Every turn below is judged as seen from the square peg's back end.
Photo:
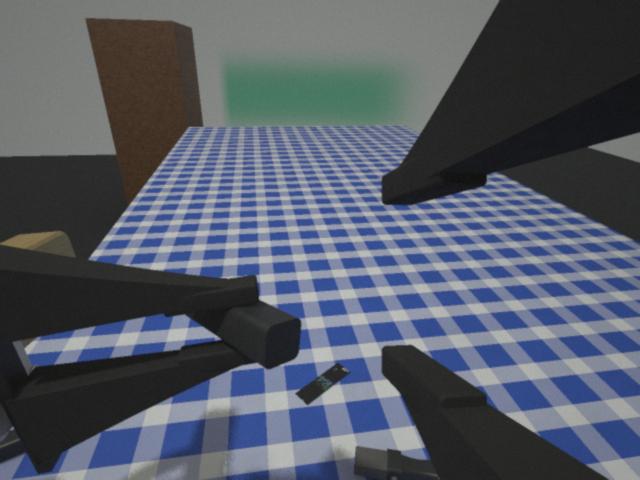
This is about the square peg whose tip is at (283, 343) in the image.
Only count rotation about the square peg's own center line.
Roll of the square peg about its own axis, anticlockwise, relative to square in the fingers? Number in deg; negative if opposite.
14.9
